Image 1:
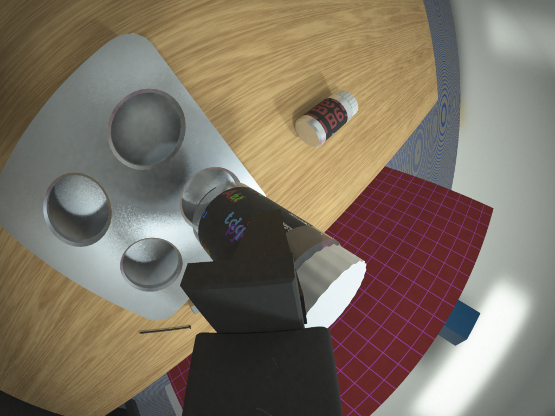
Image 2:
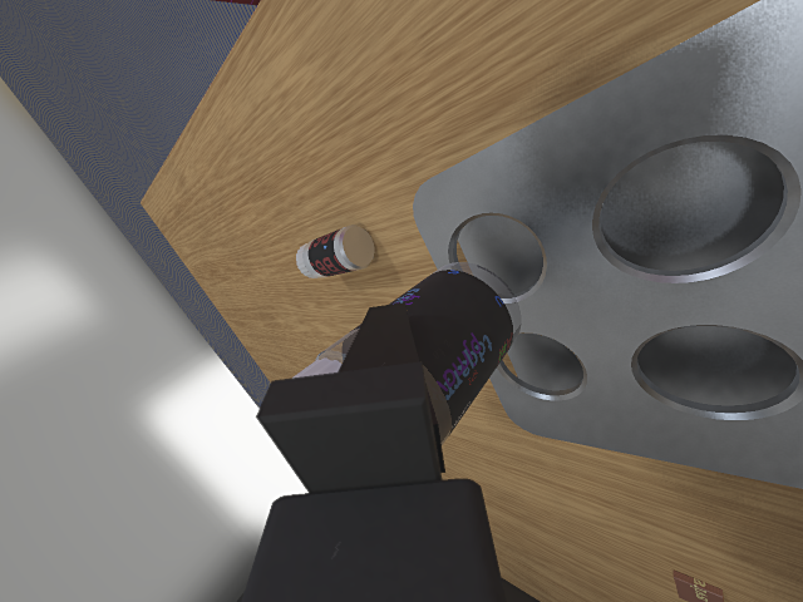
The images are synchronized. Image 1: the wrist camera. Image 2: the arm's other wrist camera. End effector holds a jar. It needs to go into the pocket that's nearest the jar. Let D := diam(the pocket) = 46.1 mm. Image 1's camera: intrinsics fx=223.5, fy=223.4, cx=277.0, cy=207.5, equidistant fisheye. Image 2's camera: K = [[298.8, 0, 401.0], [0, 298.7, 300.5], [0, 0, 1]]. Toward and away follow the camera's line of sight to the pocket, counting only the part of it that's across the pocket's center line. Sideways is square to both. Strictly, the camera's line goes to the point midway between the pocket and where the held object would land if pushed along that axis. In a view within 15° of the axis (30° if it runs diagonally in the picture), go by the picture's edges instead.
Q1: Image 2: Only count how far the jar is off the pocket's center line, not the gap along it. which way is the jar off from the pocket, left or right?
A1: right
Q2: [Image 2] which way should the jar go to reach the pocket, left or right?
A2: left
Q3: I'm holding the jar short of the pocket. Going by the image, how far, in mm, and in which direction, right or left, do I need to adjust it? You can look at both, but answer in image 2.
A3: 5.4 mm, left
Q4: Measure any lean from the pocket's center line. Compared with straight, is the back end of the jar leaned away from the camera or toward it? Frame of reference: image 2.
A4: Toward the camera
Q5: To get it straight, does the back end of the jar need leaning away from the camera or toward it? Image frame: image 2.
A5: Away from the camera
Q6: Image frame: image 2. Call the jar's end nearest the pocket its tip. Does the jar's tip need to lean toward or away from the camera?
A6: It needs to lean toward the camera.
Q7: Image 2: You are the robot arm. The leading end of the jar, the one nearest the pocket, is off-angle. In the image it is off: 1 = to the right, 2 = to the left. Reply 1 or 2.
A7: 1
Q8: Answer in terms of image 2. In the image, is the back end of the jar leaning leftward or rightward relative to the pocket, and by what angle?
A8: Leftward, 5°
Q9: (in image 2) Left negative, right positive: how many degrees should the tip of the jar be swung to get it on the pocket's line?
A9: -5°
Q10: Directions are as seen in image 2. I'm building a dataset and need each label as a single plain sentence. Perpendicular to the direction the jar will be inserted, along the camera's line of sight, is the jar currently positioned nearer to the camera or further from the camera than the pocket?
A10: It is positioned further from the camera.
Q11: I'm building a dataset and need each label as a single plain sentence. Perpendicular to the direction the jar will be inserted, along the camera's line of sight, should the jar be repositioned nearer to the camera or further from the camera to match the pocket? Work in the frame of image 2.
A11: It should be repositioned nearer to the camera.
